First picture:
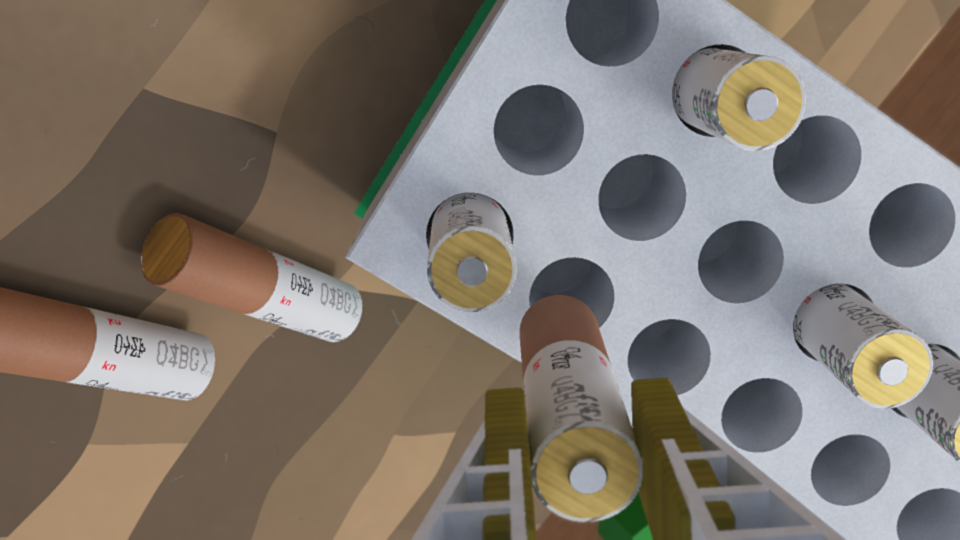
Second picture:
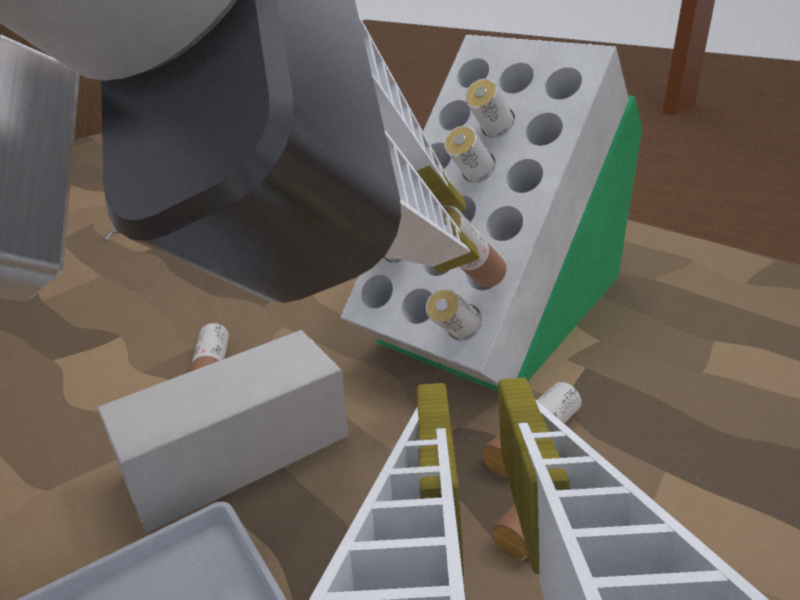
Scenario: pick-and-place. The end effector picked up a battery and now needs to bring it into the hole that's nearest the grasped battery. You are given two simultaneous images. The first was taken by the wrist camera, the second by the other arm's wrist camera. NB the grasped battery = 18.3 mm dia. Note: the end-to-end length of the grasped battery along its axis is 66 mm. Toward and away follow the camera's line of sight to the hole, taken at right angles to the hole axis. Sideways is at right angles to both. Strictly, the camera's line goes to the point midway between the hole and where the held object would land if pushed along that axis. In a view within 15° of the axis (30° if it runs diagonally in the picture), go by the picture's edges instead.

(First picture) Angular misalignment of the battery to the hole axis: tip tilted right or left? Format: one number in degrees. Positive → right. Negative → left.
2.2
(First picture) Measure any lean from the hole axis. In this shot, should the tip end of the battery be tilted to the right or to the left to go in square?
It should be tilted to the left.
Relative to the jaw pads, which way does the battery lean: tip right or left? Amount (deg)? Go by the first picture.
0.0°
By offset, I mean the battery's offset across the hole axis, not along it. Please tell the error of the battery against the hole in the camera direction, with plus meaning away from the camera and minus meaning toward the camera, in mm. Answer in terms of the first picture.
+3.6 mm
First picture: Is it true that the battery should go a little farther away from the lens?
No
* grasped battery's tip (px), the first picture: [558, 331]
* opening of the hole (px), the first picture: [571, 298]
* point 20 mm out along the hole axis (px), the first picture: [583, 327]
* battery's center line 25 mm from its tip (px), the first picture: [567, 374]
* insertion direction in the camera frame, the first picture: [-0.03, -0.28, 0.96]
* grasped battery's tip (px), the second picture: [489, 270]
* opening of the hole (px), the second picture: [484, 272]
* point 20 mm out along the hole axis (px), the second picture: [471, 258]
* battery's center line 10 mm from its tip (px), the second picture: [483, 264]
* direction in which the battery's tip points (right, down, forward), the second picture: [0.43, 0.27, 0.86]
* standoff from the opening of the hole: 8.5 mm
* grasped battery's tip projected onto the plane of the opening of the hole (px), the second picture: [494, 276]
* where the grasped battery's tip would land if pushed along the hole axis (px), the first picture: [554, 319]
